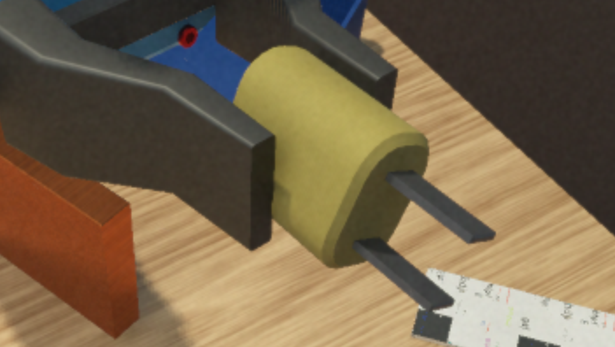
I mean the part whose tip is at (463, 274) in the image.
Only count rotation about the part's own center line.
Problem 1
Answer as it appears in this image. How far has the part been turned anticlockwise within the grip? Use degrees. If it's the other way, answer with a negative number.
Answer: -25
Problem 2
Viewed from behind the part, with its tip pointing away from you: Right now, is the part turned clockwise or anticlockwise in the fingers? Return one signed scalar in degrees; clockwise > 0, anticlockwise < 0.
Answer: -25
